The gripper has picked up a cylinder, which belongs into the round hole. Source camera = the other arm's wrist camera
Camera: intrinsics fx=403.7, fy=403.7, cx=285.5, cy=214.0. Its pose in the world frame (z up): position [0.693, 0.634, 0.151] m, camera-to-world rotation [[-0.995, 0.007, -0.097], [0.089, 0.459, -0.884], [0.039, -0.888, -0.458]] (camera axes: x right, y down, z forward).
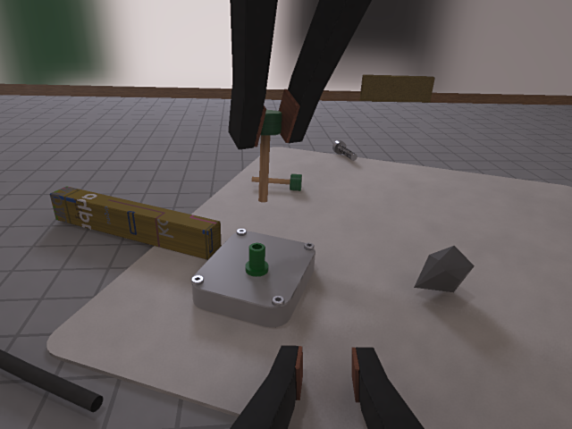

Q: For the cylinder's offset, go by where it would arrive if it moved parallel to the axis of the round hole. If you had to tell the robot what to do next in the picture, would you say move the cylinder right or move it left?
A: I'd say move it left.

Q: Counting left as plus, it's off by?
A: -3.0 mm

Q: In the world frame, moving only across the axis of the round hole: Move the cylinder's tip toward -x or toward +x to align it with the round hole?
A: +x

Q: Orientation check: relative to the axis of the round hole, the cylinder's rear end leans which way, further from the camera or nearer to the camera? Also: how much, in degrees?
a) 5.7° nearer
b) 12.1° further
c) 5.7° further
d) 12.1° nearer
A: c

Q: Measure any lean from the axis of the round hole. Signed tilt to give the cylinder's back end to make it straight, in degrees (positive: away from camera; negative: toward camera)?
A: -5.7°

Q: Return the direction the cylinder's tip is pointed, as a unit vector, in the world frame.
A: [0.03, 0.10, -0.99]

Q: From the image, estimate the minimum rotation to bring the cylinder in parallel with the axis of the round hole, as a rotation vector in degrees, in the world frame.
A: [-6, 1, 0]

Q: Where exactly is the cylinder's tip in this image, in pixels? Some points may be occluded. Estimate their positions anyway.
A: [263, 200]

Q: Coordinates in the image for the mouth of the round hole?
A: [257, 246]

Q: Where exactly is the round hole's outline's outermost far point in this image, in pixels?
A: [257, 244]

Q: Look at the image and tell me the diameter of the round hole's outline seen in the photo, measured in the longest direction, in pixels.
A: 10

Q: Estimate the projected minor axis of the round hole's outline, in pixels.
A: 5

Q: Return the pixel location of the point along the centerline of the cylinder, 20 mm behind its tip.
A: [264, 163]

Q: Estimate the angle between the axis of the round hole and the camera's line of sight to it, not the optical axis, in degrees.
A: 58.1

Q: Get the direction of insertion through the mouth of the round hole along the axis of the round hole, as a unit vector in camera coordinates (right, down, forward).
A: [-0.04, 0.89, 0.46]

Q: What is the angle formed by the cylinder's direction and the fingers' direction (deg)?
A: 28.7

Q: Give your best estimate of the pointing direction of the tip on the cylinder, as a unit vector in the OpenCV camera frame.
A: [-0.06, 0.93, 0.37]

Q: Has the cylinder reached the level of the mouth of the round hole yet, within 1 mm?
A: no

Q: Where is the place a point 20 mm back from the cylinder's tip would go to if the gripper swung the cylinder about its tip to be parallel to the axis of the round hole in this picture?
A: [263, 165]

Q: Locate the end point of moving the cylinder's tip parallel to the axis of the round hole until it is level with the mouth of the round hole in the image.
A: [262, 248]

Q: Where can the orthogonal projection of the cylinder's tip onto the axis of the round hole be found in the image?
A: [257, 199]
